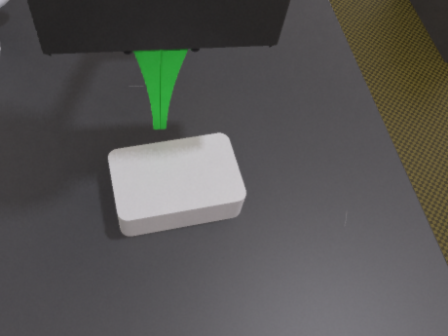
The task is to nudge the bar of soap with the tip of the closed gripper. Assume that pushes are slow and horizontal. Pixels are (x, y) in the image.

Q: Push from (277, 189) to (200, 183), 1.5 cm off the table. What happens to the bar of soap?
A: It slides along with almost no turn.
